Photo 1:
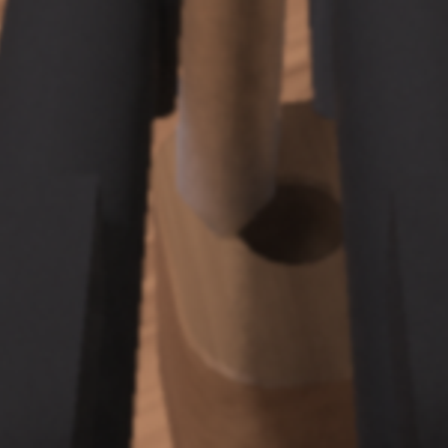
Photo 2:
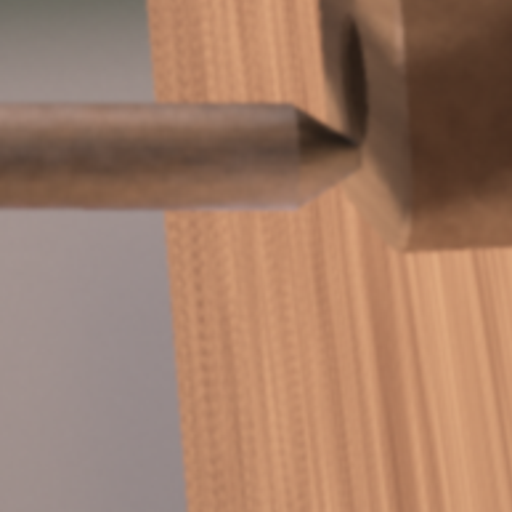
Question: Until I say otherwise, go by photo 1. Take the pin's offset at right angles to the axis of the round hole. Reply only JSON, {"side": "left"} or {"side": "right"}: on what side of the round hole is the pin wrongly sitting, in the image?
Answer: {"side": "left"}
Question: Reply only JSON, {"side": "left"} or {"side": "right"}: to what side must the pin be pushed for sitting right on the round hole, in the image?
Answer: {"side": "right"}
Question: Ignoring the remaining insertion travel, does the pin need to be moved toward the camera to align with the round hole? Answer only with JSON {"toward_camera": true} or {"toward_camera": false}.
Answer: {"toward_camera": false}
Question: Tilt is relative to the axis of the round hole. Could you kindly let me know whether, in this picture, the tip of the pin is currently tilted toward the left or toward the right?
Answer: The tip is tilted toward the left.
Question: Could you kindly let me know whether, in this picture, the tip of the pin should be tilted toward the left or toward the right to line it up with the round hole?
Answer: The tip should be tilted toward the right.
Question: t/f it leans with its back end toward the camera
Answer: false
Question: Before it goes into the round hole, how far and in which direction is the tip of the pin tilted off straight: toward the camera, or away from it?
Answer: 3° toward the camera
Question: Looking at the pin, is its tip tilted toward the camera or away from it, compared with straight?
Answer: toward
